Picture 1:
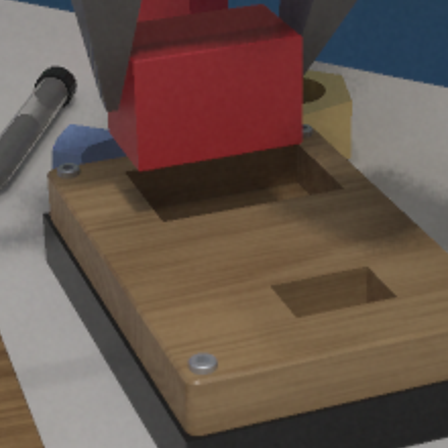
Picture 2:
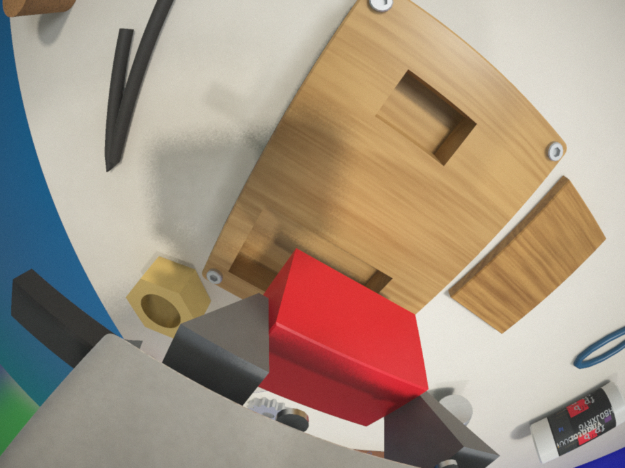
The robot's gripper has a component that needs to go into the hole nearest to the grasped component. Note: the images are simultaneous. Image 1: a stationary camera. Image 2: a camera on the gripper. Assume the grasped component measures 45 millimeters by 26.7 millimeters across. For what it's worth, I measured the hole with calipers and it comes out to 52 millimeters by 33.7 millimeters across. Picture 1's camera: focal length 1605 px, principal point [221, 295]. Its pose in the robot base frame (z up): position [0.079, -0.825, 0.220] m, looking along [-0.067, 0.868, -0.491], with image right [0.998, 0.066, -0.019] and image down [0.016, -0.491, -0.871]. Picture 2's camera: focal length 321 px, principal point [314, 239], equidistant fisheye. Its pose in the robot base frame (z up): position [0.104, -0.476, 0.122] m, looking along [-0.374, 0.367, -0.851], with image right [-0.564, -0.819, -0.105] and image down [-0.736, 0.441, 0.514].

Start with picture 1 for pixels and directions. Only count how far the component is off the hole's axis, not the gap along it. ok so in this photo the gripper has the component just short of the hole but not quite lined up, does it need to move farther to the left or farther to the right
farther to the right
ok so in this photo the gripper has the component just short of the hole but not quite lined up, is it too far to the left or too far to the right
too far to the left
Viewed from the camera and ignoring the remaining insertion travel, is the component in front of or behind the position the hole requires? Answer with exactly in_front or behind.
in_front
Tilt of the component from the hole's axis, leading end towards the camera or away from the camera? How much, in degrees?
Away, 0.4 deg
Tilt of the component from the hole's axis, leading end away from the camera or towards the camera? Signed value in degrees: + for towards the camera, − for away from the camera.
-0.4
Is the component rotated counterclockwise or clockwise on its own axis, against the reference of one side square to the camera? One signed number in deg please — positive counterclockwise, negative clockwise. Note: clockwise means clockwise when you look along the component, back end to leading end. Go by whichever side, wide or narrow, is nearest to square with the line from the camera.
19.0
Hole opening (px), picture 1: [232, 180]
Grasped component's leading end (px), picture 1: [204, 138]
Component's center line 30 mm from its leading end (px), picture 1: [201, 31]
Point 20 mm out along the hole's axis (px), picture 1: [231, 112]
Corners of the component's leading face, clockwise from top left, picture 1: [110, 133], [263, 108], [299, 143], [140, 171]
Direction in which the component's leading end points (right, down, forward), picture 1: [0.02, 0.87, 0.50]
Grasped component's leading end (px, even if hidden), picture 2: [336, 309]
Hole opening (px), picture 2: [307, 275]
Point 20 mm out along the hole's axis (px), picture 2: [300, 313]
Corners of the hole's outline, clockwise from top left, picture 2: [265, 204], [392, 278], [341, 330], [228, 271]
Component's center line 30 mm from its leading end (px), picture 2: [330, 387]
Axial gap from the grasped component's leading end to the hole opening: 16.3 mm
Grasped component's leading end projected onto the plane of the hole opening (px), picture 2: [338, 278]
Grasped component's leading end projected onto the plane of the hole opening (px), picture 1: [205, 194]
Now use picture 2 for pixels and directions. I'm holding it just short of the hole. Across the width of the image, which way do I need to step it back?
To the left.
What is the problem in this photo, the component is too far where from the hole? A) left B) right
B
